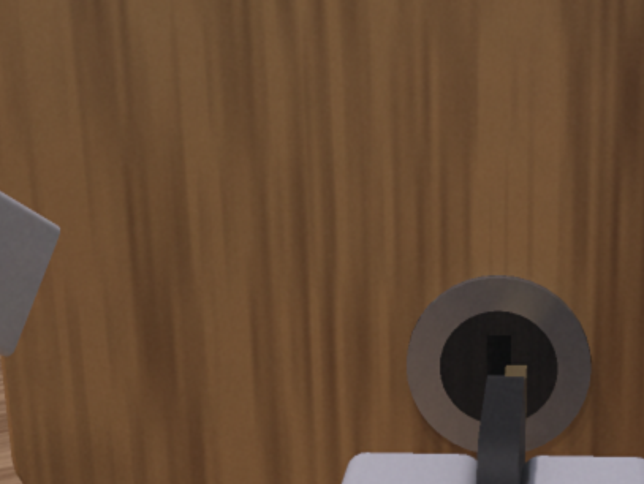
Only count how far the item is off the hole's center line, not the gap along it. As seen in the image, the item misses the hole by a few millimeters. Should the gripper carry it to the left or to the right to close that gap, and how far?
To the left, 2.2 mm
